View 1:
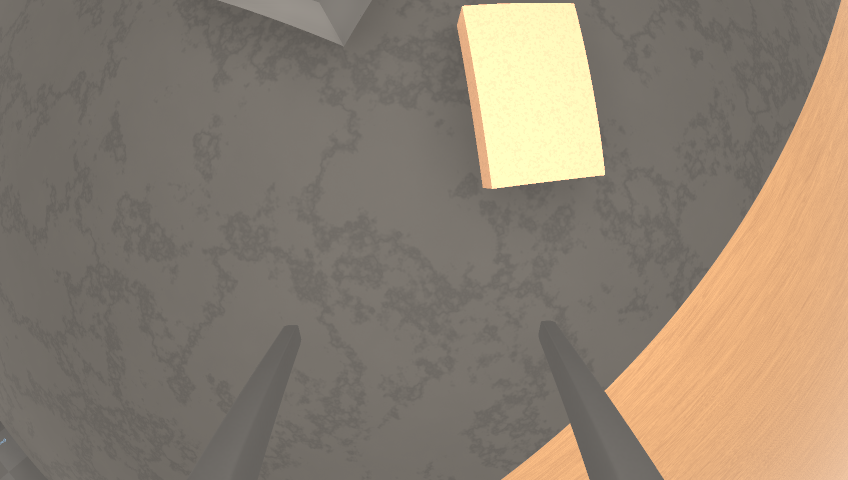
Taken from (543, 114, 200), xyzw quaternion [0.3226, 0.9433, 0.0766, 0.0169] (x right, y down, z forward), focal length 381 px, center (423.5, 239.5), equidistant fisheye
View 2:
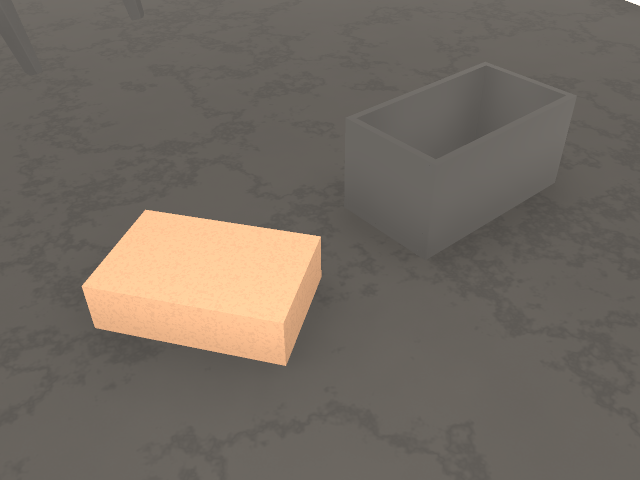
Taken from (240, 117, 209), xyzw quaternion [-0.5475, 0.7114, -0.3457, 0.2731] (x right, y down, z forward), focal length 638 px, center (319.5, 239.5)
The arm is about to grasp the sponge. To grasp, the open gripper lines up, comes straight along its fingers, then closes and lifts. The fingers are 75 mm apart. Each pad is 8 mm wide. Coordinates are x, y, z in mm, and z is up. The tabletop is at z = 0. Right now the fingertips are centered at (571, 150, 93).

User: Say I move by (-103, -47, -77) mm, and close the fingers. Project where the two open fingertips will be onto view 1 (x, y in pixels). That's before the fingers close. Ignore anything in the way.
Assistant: (450, 72) and (591, 81)

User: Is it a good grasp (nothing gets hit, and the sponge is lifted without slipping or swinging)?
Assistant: Yes.
